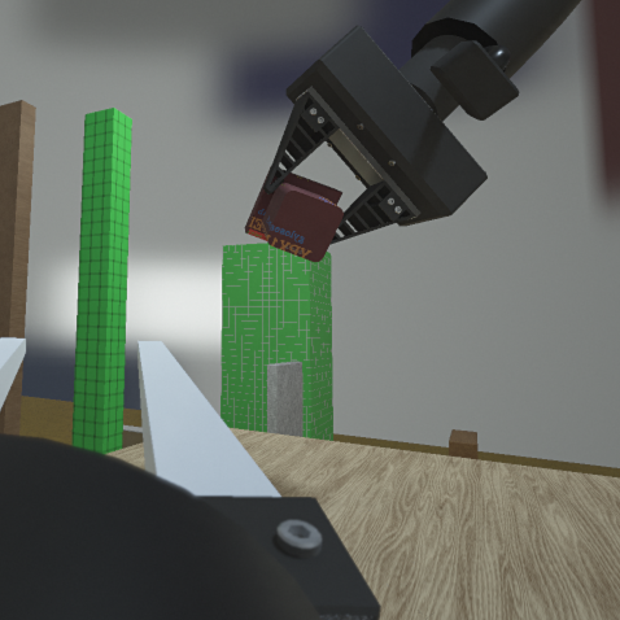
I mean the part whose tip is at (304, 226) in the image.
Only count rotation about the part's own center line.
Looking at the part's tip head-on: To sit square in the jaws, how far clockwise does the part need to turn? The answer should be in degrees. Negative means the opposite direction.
28
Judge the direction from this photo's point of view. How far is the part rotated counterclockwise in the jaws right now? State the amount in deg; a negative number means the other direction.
28
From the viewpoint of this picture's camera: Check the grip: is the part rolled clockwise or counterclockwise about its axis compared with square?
Counterclockwise
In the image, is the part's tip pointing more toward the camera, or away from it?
Toward
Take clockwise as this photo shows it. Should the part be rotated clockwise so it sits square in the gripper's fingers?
Yes
